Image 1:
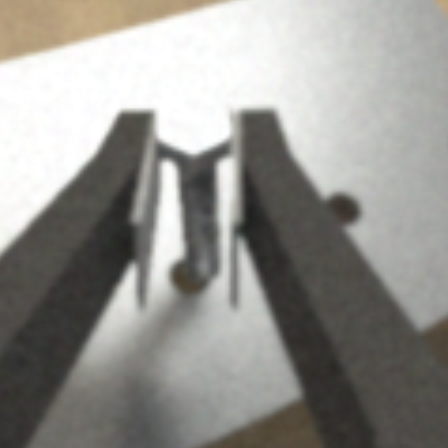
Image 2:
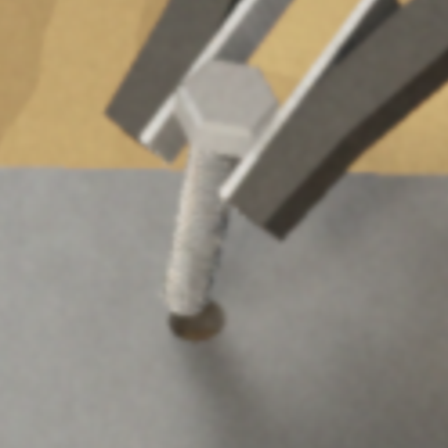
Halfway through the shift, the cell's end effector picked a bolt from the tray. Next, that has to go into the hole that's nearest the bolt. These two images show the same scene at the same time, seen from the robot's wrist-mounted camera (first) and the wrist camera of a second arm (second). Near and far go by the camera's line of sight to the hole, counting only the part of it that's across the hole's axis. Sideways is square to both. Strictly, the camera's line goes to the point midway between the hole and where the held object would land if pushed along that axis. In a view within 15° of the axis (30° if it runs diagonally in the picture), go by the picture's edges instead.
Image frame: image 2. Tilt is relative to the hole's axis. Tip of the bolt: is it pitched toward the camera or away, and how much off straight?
Away, 12°
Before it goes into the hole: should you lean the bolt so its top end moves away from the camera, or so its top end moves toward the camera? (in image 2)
away
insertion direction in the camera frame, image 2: [-0.07, 0.63, 0.77]
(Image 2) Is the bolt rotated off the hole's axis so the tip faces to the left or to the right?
left
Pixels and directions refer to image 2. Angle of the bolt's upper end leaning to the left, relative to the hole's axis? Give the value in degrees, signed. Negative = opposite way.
-11
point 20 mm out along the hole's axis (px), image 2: (184,237)
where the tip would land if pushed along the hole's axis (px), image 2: (188,315)
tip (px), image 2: (185,294)
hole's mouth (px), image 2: (197,319)
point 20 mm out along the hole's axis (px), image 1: (213,235)
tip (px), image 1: (203,267)
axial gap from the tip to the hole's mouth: 5.1 mm
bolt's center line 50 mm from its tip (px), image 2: (225,114)
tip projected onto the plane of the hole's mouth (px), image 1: (197,277)
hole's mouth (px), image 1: (189,276)
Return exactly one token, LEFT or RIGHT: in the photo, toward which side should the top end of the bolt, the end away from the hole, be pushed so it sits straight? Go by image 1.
RIGHT
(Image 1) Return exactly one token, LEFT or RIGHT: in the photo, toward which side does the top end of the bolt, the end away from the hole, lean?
LEFT
